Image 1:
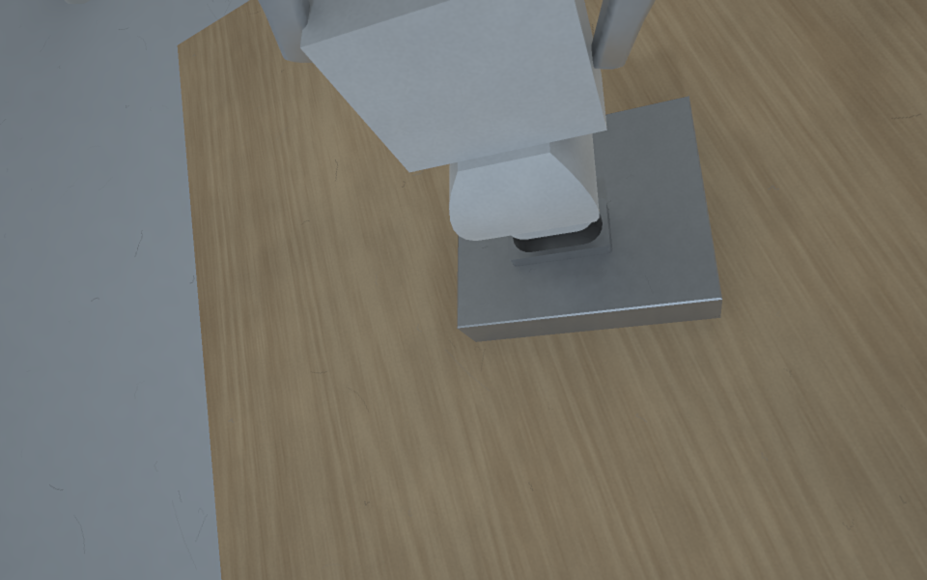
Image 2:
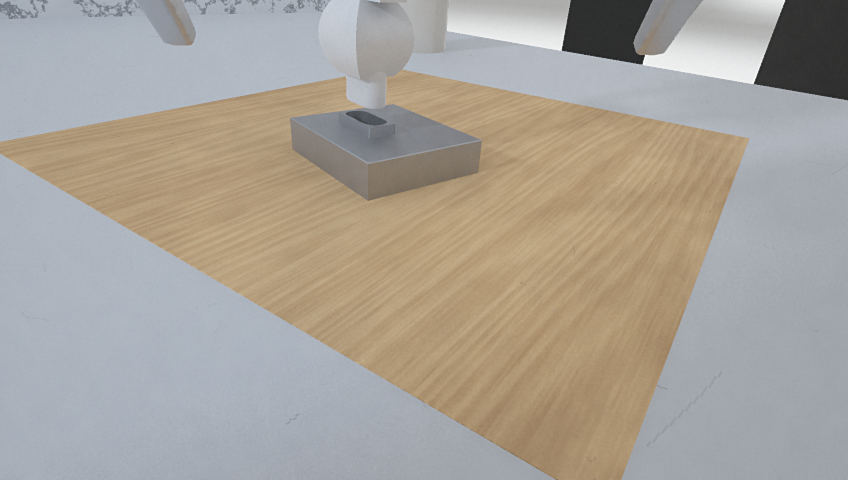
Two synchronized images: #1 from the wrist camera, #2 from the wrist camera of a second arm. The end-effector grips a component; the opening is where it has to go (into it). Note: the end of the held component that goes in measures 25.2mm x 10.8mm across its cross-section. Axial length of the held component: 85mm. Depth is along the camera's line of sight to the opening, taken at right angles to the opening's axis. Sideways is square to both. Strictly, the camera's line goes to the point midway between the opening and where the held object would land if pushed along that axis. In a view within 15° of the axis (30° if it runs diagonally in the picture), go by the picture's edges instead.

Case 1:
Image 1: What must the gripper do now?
It's lined up and straight, so guide it straight in.
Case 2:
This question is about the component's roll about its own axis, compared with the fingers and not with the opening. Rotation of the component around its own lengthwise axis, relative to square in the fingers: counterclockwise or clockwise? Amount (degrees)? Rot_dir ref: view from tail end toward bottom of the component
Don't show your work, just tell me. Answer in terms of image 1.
0°
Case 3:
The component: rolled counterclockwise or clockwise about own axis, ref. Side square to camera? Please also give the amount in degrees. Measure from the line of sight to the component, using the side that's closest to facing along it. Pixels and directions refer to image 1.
21° clockwise
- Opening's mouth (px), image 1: [556, 229]
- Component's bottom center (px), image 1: [550, 218]
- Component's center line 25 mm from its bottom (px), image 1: [526, 173]
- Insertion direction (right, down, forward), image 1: [0.36, 0.33, 0.87]
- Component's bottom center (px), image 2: [365, 102]
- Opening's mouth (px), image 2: [366, 117]
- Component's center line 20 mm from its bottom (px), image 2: [365, 58]
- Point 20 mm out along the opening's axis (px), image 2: [366, 75]
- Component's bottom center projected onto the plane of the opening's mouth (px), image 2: [365, 117]
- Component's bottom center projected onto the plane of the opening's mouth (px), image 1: [556, 229]
